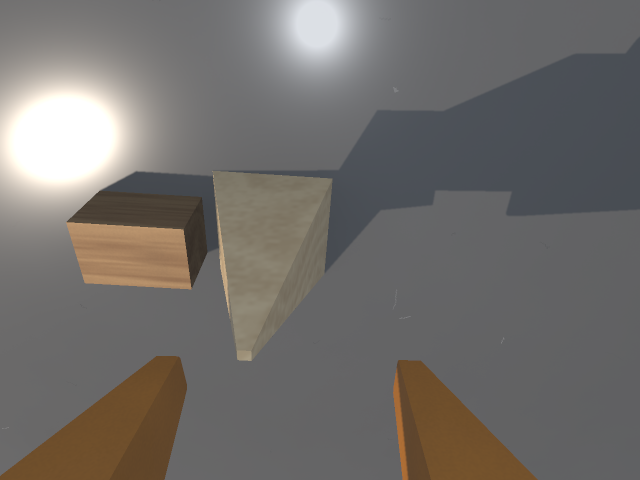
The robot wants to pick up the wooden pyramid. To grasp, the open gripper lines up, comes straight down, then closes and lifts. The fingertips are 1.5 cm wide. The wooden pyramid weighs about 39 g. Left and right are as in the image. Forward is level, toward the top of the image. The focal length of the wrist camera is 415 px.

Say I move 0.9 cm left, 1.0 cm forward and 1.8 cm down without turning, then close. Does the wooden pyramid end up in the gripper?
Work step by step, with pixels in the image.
Open fingertips: (167, 308) and (364, 311)
Their height above the table: 5.5 cm
Way in: clear.
The fingers overlap it by 1.9 cm from their tips.
Width at the pads: 1.5 cm
Once gripped, the pads press on it about 15° from head-on.
Weight: about 39 g
Center of mass: (267, 251), 0.0 cm horizontally from the middle of where it's gripped
The pads can hold that.
Answer: Yes.

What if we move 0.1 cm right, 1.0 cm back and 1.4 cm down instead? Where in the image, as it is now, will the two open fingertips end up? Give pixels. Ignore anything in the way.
(204, 358) and (390, 362)
